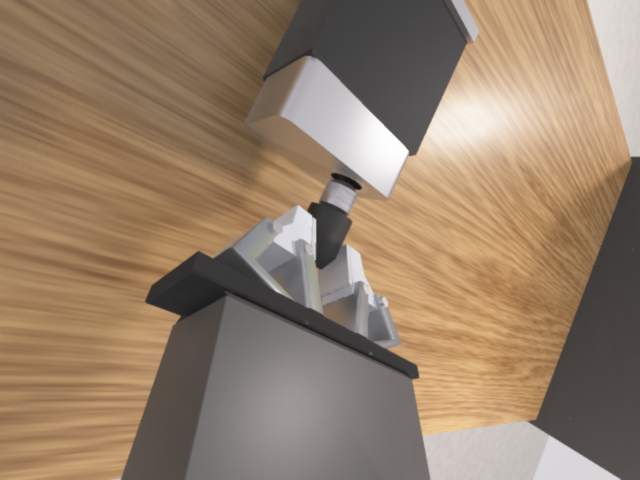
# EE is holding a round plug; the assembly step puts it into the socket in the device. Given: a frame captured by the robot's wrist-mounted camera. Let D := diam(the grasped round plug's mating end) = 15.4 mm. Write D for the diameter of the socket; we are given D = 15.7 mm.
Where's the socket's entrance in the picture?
[346, 181]
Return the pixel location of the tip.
[344, 185]
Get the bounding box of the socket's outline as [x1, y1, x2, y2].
[330, 172, 361, 189]
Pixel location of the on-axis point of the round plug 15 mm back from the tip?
[330, 214]
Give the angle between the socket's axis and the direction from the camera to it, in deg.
74
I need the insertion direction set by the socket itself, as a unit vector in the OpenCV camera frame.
[0.42, -0.90, 0.07]
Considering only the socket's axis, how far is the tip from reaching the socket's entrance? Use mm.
1.9 mm
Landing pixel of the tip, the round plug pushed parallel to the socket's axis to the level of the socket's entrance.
[346, 181]
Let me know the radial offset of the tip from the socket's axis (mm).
0.0
